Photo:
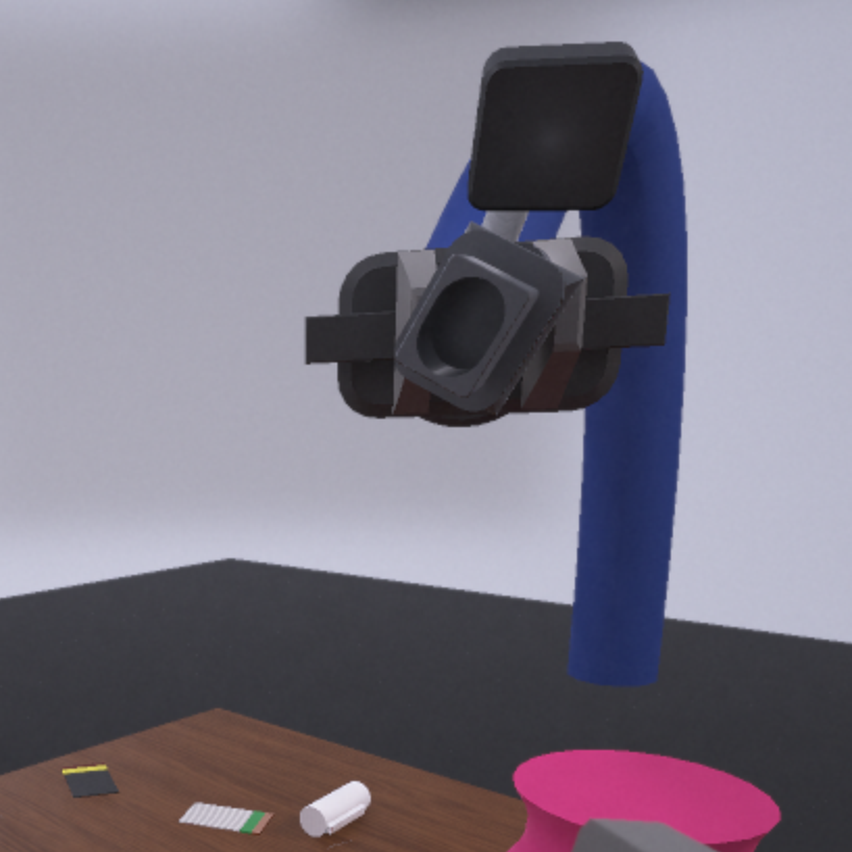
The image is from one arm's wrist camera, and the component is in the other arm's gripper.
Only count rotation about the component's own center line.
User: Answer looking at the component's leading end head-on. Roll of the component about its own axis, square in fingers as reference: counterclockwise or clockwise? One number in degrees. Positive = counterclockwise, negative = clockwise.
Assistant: -29
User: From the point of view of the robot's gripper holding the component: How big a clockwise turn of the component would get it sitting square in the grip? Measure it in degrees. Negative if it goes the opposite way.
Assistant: 29
